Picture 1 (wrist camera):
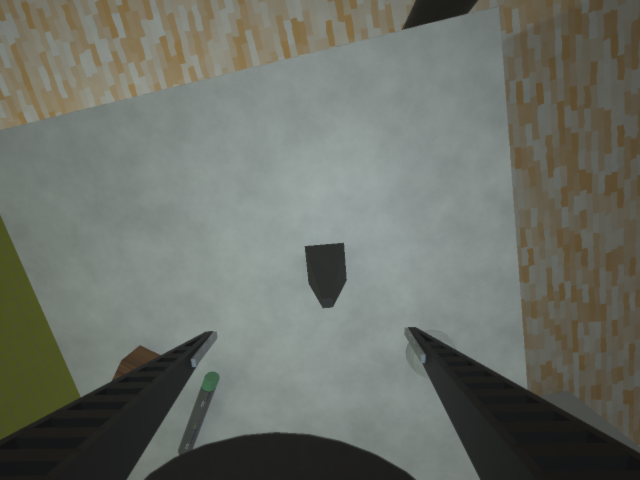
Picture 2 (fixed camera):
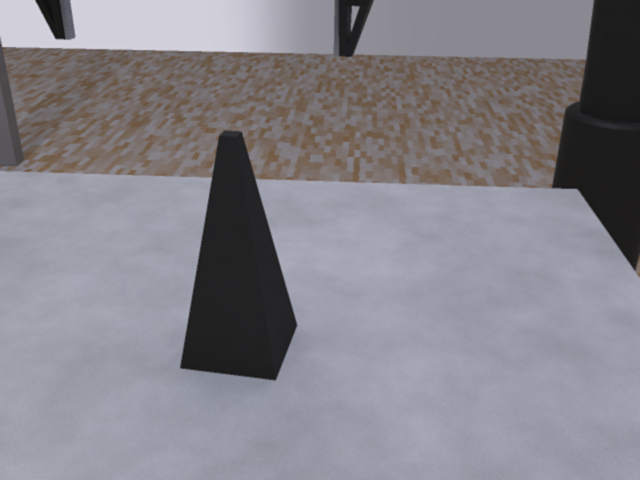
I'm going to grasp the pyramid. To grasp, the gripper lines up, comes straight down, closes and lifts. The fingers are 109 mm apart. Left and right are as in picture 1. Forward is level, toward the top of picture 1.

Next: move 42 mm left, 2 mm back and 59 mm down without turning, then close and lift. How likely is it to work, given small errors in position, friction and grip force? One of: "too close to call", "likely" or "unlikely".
unlikely

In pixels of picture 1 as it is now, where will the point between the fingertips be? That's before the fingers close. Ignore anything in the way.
(263, 295)
